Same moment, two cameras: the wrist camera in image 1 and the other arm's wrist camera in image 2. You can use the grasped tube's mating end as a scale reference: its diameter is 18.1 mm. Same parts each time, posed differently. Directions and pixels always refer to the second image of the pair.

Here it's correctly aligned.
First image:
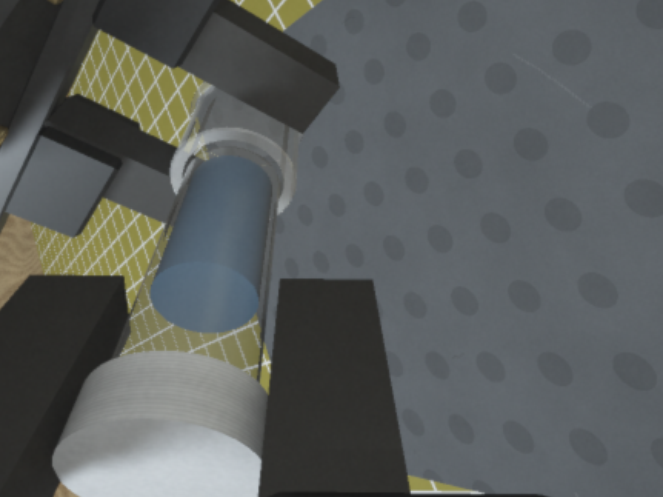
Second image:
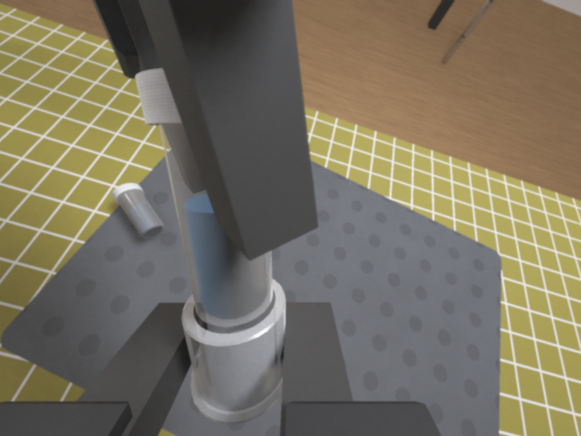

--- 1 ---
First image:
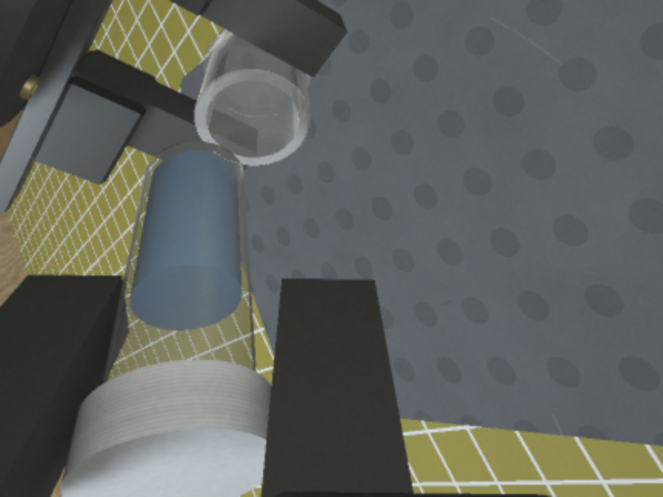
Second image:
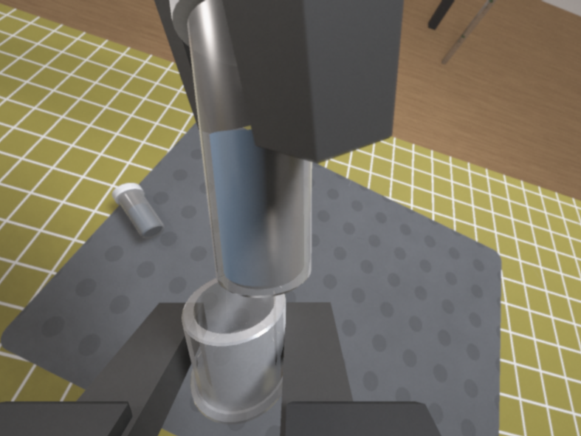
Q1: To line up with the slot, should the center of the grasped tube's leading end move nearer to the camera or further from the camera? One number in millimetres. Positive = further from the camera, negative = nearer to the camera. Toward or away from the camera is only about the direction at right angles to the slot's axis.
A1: 8.5
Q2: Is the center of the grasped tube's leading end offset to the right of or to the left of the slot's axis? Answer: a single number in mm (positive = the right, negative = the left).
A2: 6.7
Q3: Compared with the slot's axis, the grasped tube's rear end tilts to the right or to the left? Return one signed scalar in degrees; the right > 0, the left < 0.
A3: 0
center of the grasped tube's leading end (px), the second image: [265, 273]
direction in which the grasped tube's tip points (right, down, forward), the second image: [0.02, 0.97, 0.25]

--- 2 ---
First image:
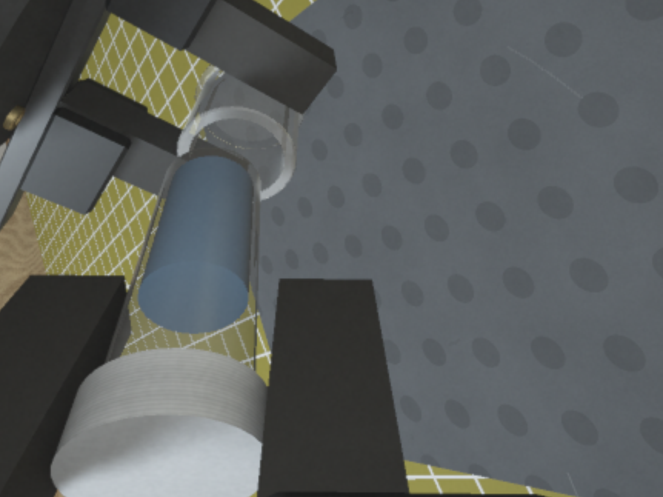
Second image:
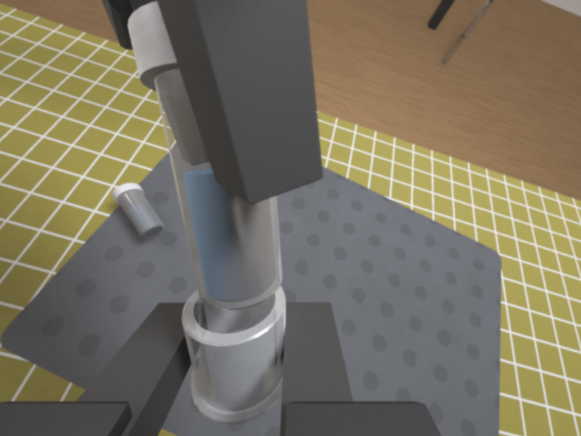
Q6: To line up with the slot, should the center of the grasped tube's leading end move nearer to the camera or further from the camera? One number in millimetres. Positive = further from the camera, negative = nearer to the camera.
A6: 3.1
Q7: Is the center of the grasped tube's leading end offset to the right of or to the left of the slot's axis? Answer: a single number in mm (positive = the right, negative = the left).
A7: 1.8
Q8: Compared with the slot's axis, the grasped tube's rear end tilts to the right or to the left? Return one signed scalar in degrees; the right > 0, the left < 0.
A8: -2
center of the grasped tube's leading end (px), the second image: [242, 284]
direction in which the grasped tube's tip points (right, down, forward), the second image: [0.05, 0.96, 0.29]

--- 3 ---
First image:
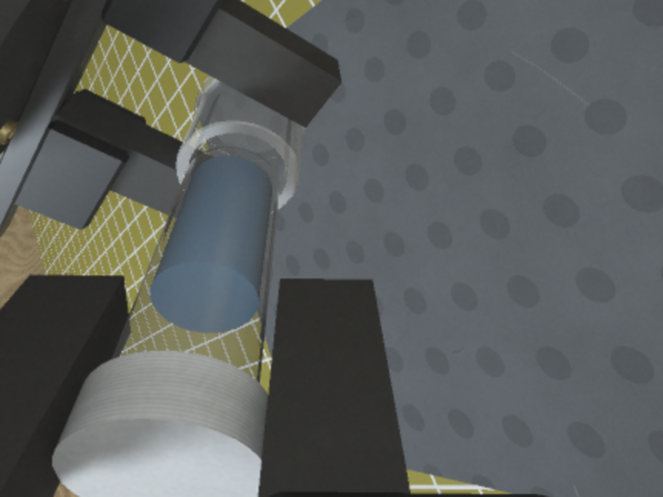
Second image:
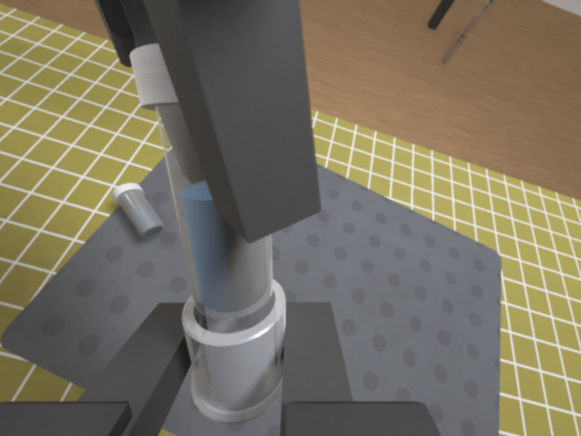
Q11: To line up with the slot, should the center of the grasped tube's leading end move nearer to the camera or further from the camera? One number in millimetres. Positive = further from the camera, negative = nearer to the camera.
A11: 0.5
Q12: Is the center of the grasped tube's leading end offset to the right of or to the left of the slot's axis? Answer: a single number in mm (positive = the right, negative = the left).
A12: 0.0
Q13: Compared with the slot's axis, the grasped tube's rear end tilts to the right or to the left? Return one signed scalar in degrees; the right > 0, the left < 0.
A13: 0
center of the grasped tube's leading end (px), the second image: [235, 293]
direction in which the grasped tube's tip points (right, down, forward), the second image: [0.00, 0.93, 0.36]

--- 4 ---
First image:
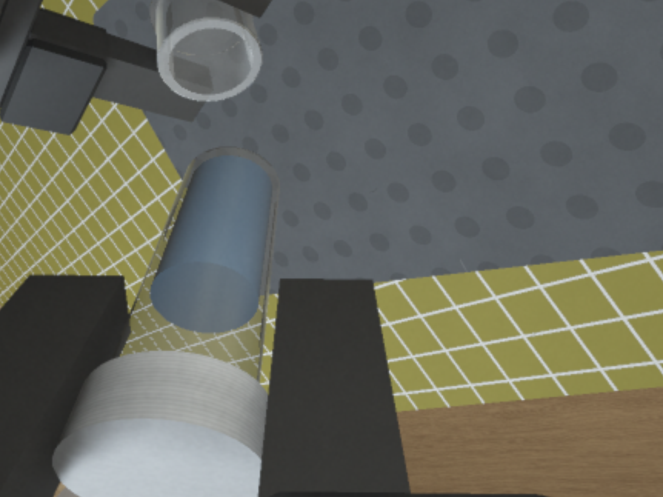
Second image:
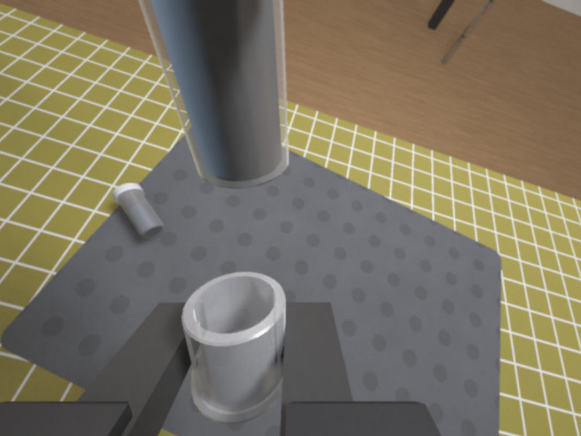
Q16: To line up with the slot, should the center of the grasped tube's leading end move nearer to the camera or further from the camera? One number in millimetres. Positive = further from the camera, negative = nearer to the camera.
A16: -1.8
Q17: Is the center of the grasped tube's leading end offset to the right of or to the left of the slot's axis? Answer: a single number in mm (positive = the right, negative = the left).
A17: 4.7
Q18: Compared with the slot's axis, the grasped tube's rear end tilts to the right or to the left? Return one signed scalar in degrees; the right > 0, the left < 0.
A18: -7
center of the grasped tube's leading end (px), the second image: [245, 166]
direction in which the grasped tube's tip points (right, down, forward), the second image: [0.02, 0.75, 0.66]
